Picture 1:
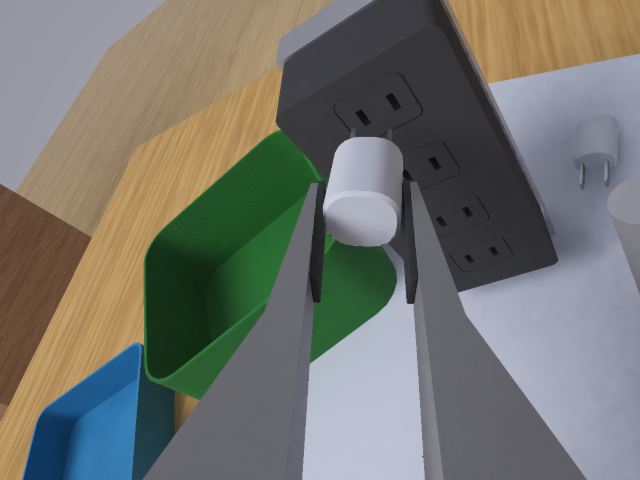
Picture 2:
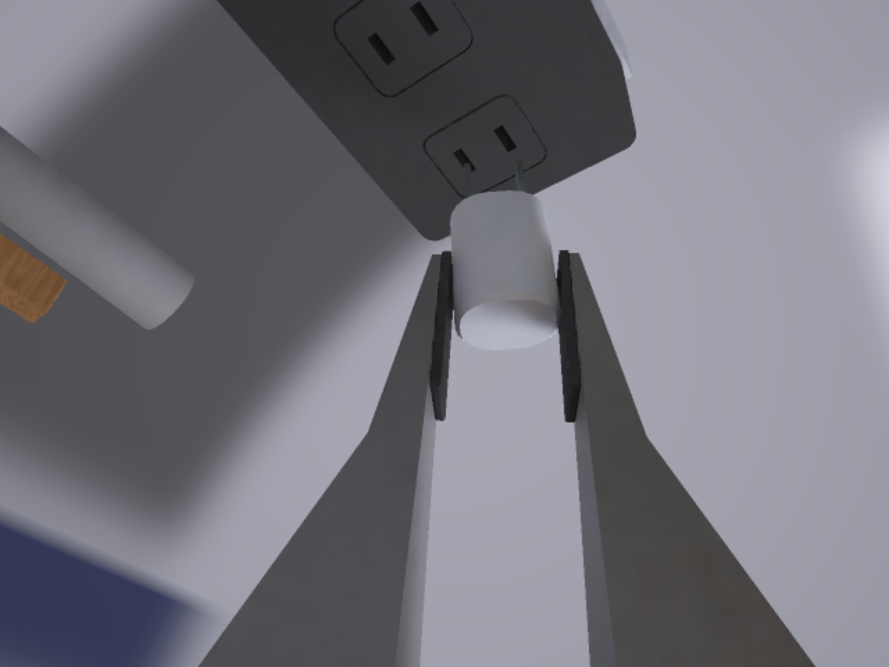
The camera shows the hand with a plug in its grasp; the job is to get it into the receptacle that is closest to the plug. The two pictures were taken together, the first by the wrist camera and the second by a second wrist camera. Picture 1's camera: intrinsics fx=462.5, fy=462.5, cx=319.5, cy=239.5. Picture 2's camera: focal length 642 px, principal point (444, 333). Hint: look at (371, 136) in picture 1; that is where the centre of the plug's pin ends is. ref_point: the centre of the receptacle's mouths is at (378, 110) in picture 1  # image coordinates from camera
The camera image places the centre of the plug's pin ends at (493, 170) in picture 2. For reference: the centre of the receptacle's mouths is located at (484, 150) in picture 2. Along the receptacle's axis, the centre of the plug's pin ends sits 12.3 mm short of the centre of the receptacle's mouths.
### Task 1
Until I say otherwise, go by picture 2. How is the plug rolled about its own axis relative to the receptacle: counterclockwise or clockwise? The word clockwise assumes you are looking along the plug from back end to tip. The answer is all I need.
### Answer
clockwise

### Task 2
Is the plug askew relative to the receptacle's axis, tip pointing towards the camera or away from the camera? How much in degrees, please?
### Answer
towards, 9°

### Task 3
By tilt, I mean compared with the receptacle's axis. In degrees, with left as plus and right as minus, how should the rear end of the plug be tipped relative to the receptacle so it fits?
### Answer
+7°

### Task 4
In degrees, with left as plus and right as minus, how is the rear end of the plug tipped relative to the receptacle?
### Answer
-7°

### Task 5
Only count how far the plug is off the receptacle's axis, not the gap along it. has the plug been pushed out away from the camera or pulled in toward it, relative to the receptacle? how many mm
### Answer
pulled in toward the camera, 2 mm

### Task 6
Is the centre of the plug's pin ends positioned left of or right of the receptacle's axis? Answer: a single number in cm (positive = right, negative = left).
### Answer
0.3

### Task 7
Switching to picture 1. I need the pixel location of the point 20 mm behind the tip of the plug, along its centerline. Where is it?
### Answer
(367, 168)

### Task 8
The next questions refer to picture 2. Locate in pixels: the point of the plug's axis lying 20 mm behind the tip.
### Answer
(498, 230)

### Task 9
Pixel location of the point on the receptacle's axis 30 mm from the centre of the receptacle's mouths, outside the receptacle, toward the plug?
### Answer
(478, 220)

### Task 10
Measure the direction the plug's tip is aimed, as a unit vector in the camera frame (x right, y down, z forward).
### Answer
[-0.02, -0.83, 0.55]

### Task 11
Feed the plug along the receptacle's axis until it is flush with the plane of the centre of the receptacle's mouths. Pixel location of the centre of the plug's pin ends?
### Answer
(494, 143)

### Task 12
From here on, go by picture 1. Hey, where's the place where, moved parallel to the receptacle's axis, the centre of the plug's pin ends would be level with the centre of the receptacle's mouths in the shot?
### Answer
(370, 114)
